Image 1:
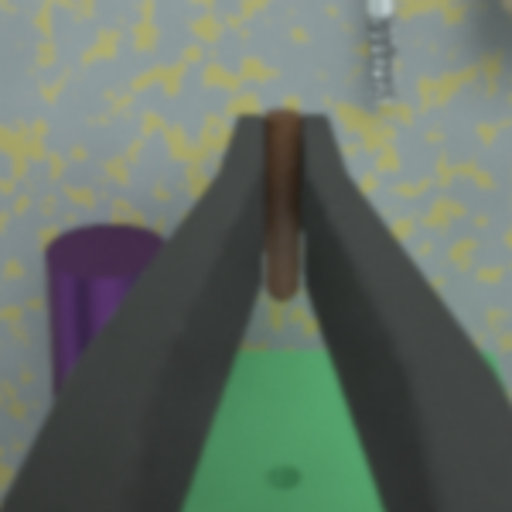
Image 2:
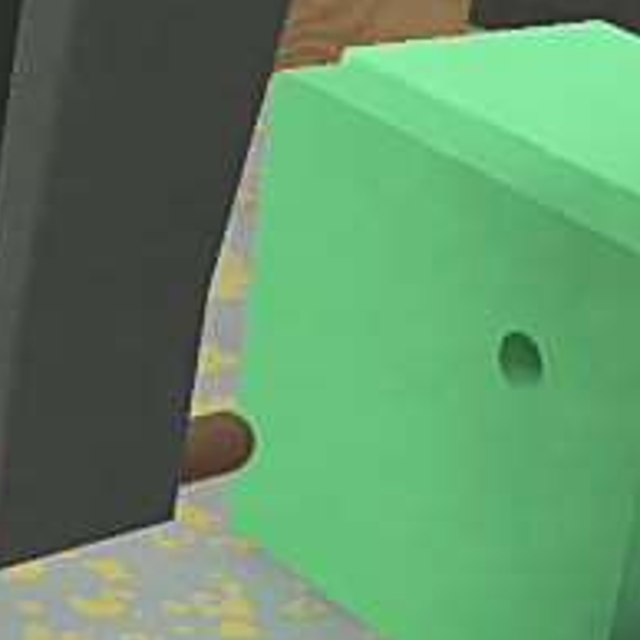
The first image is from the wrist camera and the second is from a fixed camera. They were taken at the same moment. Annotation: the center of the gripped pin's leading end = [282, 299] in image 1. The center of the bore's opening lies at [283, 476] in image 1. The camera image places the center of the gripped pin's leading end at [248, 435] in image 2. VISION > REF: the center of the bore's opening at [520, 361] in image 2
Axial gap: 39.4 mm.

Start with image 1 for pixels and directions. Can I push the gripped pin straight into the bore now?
Yes. It's lined up and straight, so slide it straight in.
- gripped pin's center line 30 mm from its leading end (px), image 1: [282, 145]
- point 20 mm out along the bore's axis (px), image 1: [283, 390]
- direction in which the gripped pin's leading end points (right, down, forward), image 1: [0.00, 0.93, 0.37]
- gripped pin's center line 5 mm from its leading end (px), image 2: [209, 446]
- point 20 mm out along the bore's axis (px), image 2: [389, 395]
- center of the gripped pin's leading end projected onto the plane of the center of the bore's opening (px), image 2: [521, 364]
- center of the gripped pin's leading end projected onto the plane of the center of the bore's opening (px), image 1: [282, 476]
